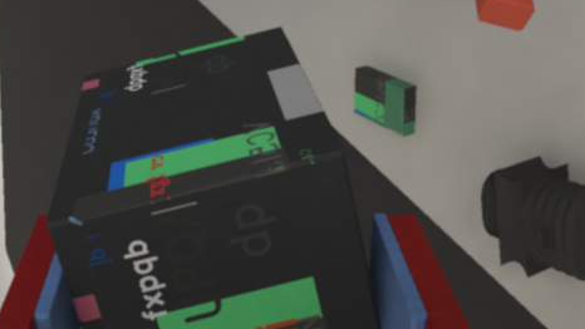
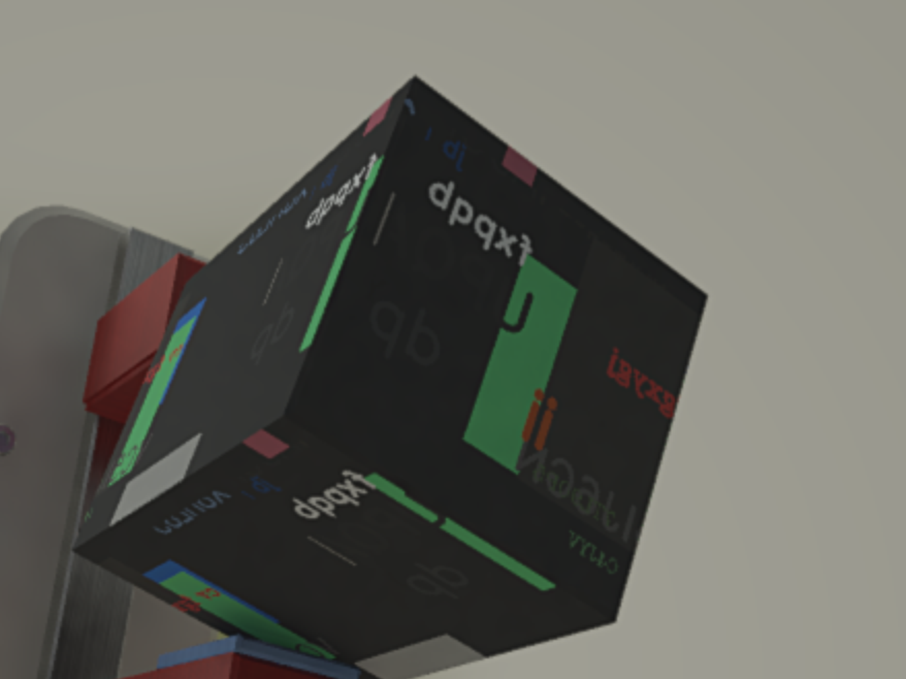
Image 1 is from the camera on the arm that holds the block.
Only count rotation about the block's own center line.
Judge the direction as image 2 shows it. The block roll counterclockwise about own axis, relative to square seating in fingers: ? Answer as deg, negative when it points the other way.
-13.5
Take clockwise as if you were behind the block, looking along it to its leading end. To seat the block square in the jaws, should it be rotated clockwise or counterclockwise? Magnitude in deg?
Clockwise, 13.5°
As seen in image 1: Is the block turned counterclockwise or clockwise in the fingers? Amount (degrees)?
Counterclockwise, 13.5°
